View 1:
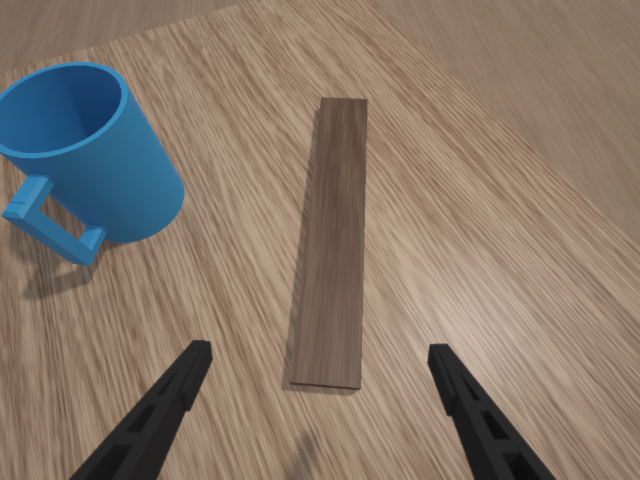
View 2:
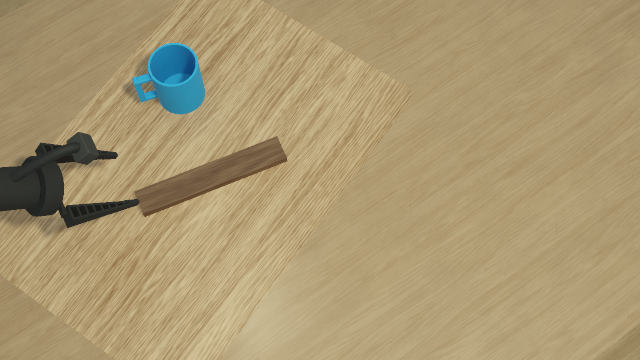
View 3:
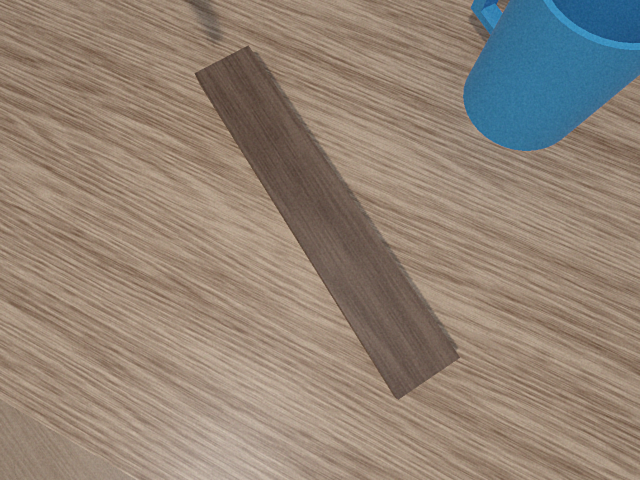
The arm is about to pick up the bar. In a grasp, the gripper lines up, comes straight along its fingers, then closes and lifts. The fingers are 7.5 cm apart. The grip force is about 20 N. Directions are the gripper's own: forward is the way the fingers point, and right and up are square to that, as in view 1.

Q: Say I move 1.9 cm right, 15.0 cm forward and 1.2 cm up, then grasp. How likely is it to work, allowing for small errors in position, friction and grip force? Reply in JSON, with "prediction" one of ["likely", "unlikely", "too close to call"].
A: {"prediction": "unlikely"}

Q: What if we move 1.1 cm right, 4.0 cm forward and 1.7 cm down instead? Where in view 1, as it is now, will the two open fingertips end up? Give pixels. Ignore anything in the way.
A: (264, 323) and (424, 325)

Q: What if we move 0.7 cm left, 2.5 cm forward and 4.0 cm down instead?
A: (223, 384) and (388, 387)
